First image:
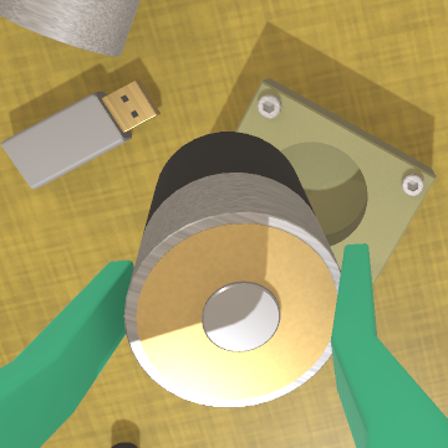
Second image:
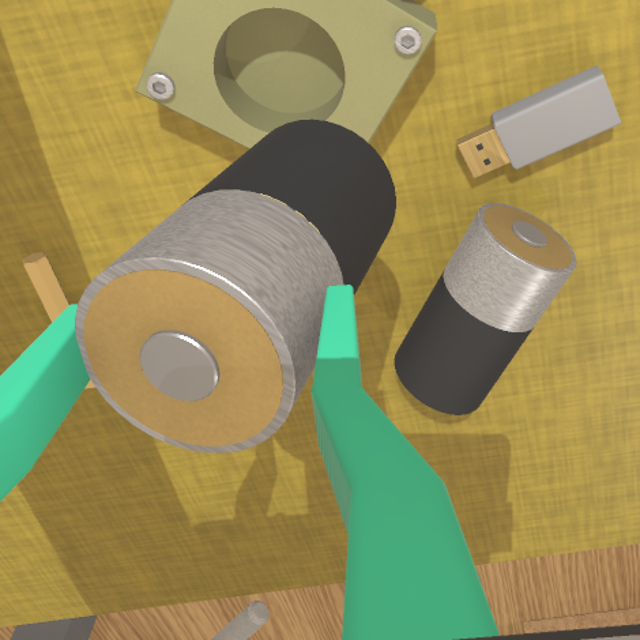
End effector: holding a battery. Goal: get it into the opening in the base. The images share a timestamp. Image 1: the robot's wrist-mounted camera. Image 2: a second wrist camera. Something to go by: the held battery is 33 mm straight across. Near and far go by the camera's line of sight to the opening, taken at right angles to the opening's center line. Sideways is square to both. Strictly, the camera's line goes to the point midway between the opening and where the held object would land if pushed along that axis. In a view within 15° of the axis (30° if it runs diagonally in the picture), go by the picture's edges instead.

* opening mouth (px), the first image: (312, 196)
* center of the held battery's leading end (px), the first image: (230, 200)
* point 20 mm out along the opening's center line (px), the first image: (306, 211)
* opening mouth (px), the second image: (279, 74)
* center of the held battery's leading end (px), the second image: (320, 194)
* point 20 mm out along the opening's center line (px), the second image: (267, 102)
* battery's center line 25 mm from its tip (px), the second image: (277, 247)
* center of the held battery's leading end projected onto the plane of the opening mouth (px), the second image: (338, 109)
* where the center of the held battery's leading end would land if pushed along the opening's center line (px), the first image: (262, 166)
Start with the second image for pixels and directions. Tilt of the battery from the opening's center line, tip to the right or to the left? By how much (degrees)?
13° right
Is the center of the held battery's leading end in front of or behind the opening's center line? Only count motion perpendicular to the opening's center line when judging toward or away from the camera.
behind
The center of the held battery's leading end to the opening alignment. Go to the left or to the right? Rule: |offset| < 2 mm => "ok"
left
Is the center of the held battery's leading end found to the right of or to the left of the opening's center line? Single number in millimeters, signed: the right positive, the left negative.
17.1
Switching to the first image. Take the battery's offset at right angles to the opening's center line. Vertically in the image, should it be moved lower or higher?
Lower
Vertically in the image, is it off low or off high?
High
